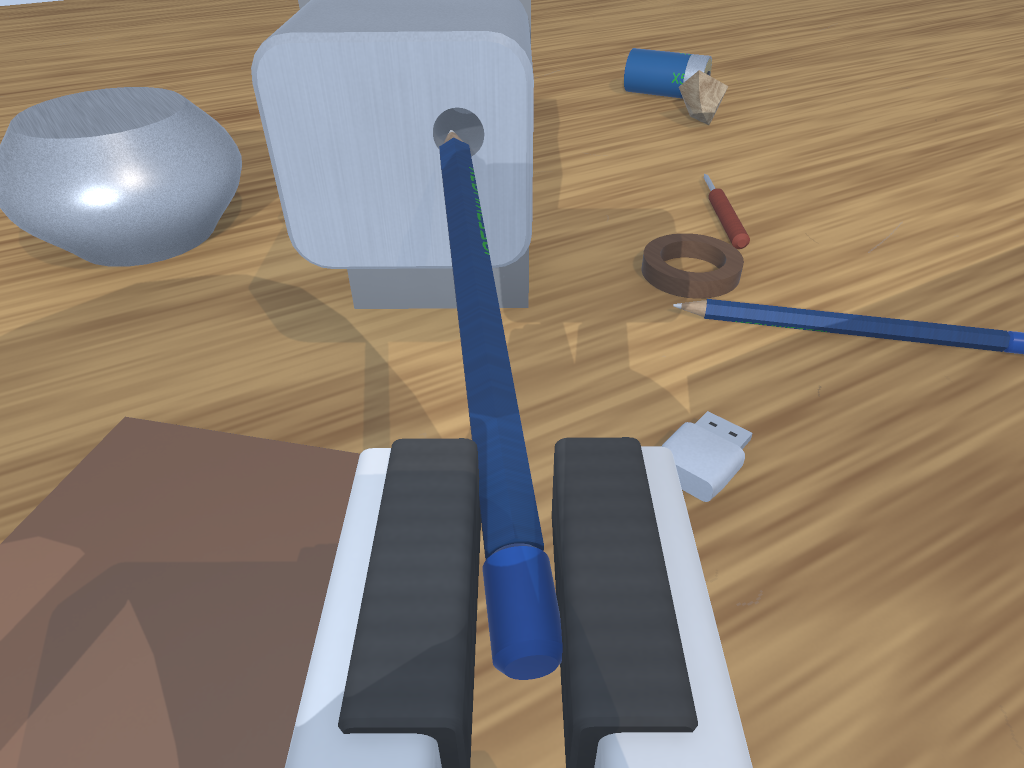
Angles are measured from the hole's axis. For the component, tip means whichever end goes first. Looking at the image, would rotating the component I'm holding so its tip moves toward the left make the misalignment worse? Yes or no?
Yes
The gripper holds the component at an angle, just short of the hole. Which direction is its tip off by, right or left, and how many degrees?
Left, 8.0 degrees
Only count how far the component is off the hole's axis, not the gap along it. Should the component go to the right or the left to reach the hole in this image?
The right
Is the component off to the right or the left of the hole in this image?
The left
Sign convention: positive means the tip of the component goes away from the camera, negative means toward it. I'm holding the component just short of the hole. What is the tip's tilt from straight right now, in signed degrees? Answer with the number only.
-2.5
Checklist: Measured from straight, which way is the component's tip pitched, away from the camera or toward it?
The tip is pitched 2.5° toward the camera.
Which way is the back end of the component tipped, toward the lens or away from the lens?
Away from the lens
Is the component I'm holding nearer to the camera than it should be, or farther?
It's nearer than it should be.
